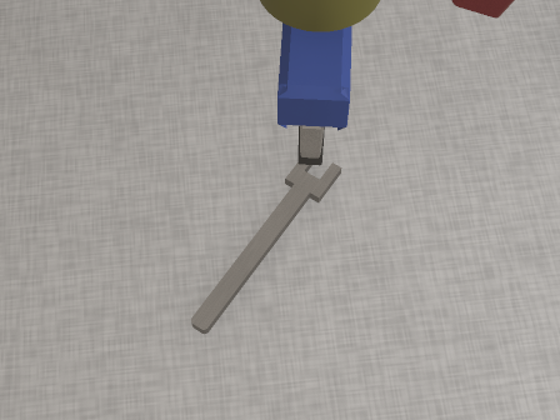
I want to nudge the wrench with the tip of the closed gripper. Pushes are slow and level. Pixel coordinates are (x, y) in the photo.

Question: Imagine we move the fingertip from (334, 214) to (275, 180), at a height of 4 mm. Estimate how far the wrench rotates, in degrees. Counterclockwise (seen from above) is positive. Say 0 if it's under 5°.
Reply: 27
